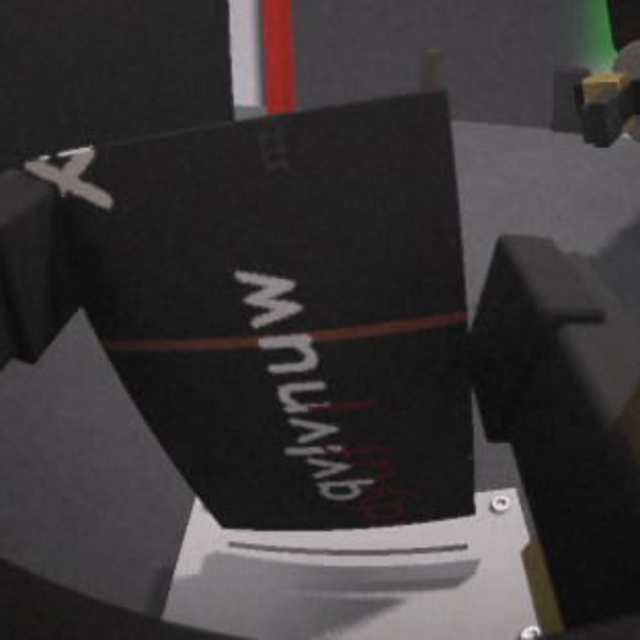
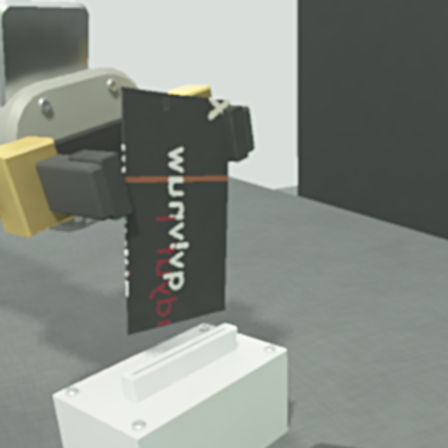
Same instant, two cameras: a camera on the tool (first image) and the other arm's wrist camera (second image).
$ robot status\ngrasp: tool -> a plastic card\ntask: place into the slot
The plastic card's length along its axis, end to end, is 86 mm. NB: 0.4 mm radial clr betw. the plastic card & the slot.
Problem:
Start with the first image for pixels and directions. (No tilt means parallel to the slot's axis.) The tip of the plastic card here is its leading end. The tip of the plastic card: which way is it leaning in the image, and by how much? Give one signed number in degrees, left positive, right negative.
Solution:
-9°
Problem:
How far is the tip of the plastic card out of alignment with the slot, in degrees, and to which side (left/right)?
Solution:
9 degrees, right
